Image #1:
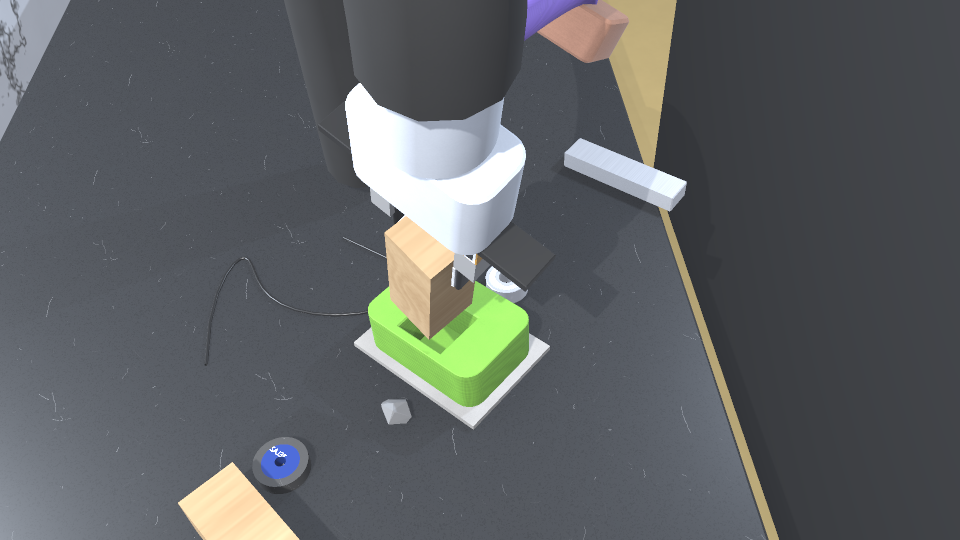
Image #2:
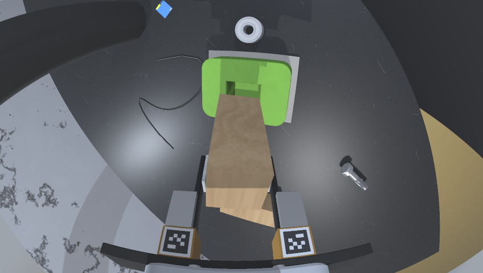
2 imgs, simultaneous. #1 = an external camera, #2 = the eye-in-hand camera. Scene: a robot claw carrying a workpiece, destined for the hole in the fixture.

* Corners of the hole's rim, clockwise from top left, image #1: [398, 325], [436, 291], [477, 317], [440, 353]
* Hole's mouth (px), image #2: [242, 99]
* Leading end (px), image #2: [237, 112]

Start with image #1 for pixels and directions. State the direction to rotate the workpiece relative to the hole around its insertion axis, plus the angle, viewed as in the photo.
counterclockwise, 6°

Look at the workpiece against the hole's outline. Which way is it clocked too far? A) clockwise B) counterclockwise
A
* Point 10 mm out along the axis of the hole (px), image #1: [437, 311]
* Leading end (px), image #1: [431, 301]
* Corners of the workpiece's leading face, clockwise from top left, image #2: [219, 93], [259, 98], [252, 130], [216, 126]
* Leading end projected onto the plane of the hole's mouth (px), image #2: [244, 104]

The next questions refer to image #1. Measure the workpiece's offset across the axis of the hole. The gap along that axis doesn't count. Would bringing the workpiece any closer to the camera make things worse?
Yes

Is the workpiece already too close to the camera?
Yes

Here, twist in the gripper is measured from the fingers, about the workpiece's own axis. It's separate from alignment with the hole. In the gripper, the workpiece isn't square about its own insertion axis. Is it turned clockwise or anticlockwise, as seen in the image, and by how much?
clockwise, 7°
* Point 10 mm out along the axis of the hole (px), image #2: [240, 102]

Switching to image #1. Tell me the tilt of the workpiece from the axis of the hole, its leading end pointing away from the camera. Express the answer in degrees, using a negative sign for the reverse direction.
+19

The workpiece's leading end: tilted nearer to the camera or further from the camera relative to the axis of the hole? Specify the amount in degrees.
Further, 19 degrees
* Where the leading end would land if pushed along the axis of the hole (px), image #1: [434, 328]
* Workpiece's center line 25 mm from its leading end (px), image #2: [236, 127]
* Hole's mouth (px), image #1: [438, 321]
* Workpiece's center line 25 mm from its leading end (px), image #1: [431, 286]

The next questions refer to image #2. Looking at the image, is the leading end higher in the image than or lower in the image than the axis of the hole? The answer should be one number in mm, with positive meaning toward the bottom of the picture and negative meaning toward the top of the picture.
+5.8

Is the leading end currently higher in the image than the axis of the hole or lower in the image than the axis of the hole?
Lower

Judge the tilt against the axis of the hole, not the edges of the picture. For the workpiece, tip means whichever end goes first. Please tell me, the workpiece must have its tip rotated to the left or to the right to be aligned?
To the right.

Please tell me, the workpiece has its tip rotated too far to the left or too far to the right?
Too far to the left.
